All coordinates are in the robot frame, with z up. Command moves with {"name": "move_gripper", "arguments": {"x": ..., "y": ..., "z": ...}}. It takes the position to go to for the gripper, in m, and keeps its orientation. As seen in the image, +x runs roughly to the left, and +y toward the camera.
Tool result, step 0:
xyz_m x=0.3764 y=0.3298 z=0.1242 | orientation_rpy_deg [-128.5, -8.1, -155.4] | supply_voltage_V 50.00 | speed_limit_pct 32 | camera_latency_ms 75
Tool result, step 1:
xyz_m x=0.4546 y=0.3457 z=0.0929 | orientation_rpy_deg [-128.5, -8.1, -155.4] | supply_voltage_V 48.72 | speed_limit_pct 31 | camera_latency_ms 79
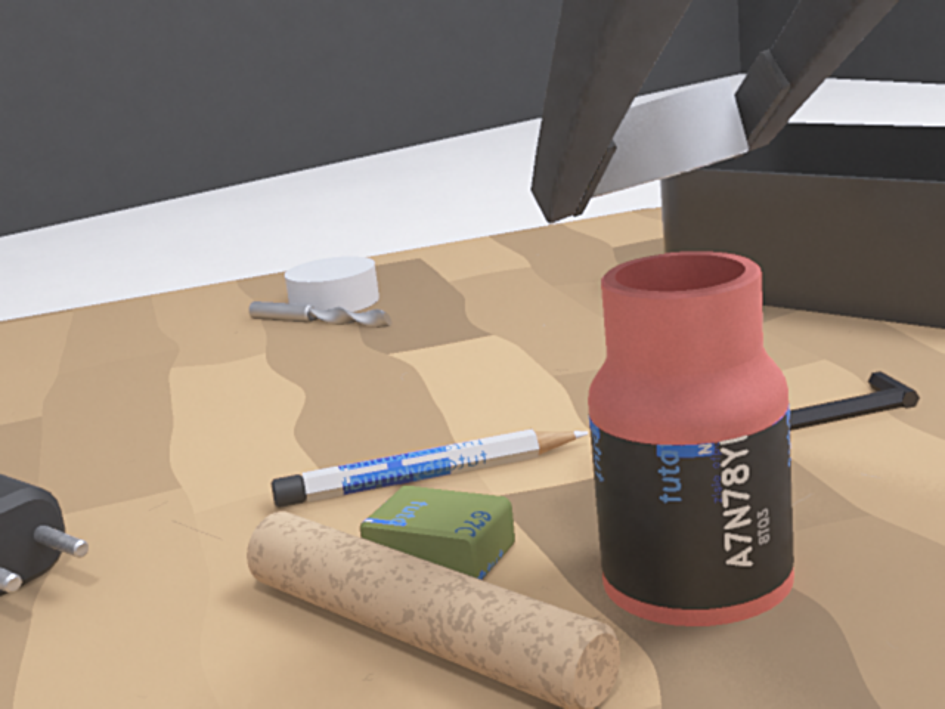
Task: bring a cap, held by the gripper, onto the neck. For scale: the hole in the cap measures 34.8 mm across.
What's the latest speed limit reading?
31%
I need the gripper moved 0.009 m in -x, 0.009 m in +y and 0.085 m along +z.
{"name": "move_gripper", "arguments": {"x": 0.4456, "y": 0.3547, "z": 0.1779}}
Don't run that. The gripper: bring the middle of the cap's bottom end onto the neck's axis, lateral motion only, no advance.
{"name": "move_gripper", "arguments": {"x": 0.4525, "y": 0.3520, "z": 0.0929}}
